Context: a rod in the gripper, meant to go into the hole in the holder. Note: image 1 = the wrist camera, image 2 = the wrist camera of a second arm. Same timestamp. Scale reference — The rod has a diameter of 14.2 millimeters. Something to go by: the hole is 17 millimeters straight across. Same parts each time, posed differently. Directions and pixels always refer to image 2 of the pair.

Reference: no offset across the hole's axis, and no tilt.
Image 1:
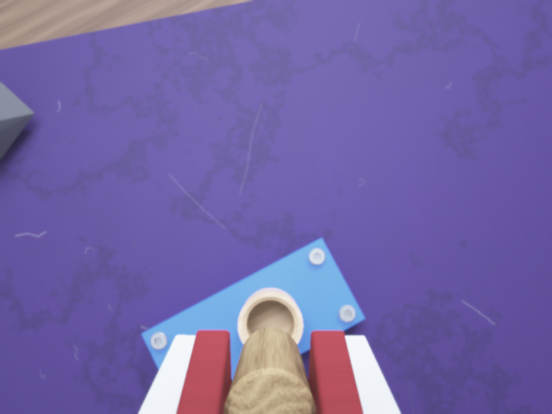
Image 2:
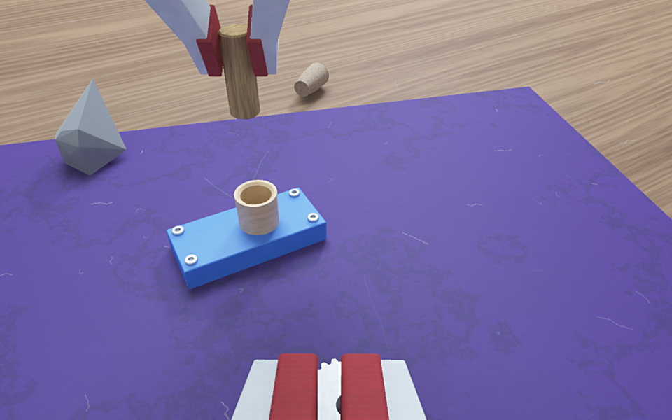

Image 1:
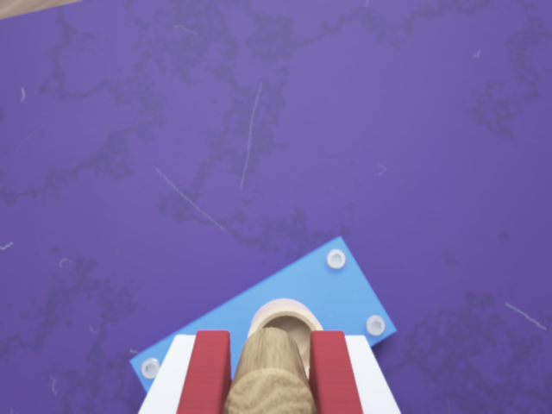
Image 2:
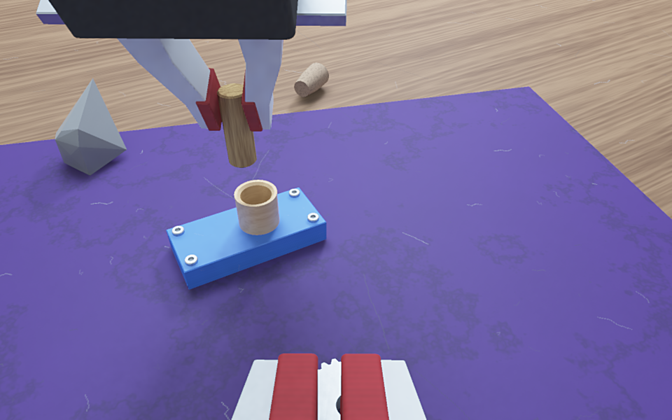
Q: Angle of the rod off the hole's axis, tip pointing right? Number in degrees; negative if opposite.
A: 0
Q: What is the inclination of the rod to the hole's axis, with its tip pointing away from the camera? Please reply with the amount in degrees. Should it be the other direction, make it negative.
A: 0
